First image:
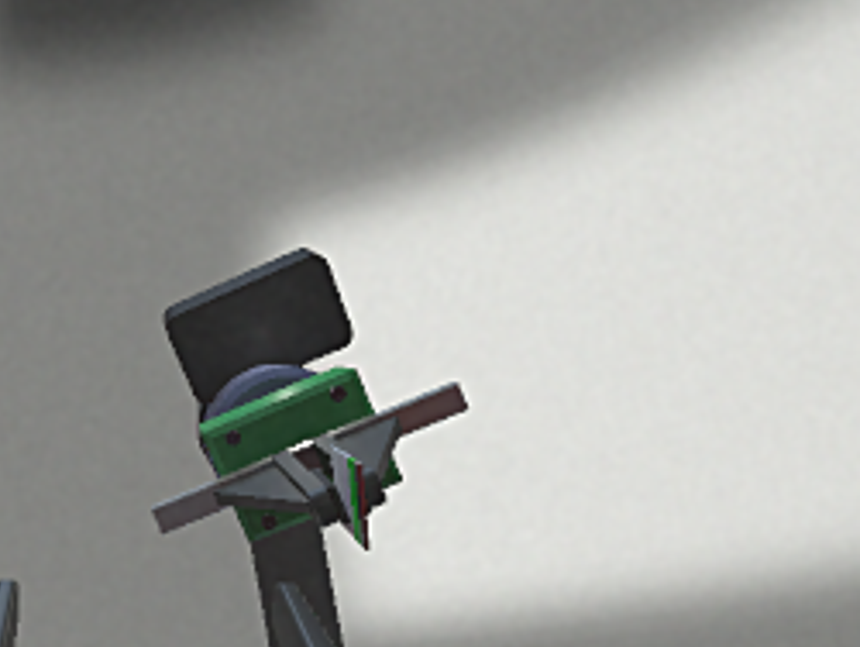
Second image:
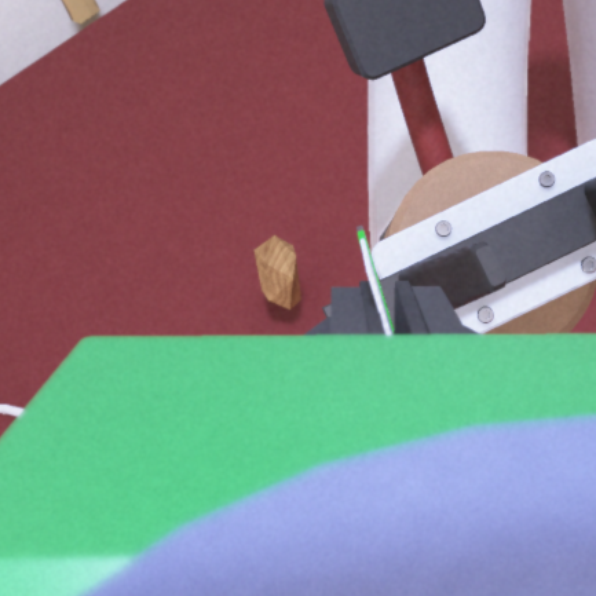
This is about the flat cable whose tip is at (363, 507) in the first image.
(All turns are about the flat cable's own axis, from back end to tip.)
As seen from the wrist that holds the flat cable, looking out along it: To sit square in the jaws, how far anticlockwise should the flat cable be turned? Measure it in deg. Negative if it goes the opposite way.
-17
